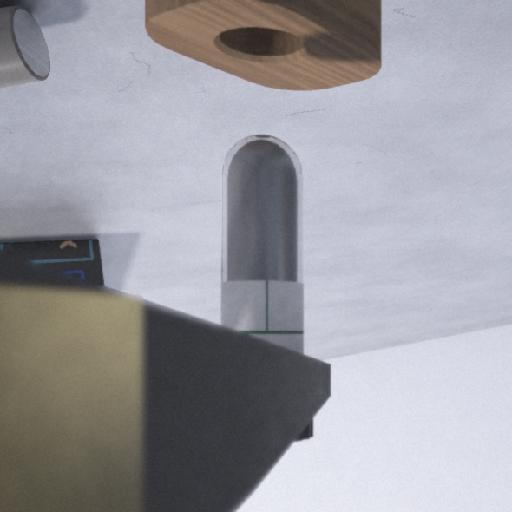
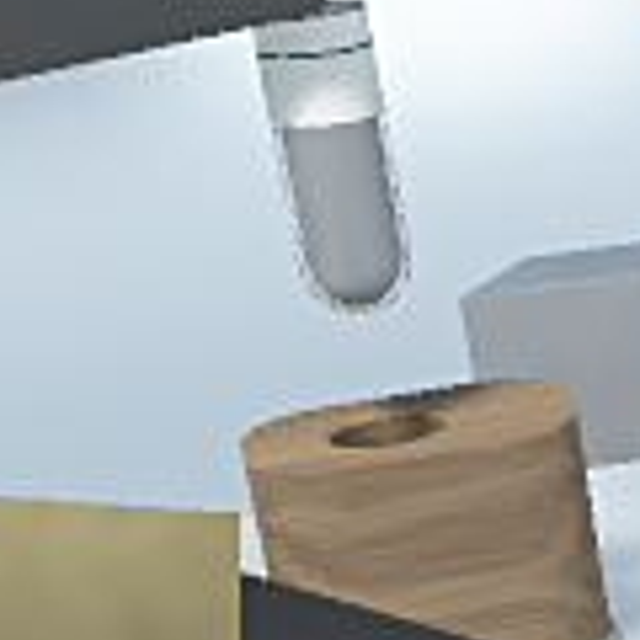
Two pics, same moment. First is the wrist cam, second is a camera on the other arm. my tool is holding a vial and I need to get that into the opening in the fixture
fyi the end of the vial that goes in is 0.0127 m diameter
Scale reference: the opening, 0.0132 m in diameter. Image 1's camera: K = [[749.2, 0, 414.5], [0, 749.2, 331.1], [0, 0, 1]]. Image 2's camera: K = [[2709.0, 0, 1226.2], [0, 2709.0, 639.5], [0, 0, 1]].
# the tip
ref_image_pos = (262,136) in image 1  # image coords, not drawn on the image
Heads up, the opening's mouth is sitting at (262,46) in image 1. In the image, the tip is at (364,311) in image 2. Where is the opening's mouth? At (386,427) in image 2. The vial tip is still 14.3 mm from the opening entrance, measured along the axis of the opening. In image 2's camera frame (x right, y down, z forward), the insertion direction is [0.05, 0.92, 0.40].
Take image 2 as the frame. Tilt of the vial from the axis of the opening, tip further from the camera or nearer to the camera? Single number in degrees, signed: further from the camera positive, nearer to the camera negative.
0.0
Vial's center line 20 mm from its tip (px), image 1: (262,262)
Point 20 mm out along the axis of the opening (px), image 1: (262,172)
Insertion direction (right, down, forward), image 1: [0.00, -1.00, 0.00]
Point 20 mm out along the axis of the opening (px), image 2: (356,264)
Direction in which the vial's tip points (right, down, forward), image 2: [0.05, 0.92, 0.40]
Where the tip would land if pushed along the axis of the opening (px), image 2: (386,427)
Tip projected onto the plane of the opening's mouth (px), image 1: (262,45)
